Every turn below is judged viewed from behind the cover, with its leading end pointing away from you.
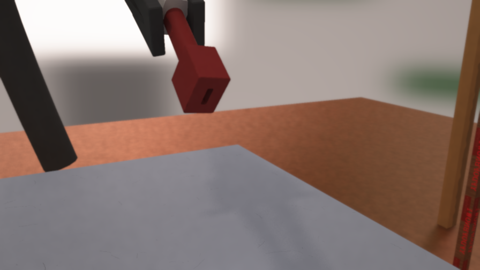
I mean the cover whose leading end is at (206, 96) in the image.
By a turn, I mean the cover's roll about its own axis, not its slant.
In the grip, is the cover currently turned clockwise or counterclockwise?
counterclockwise
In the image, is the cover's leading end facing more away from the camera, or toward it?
toward
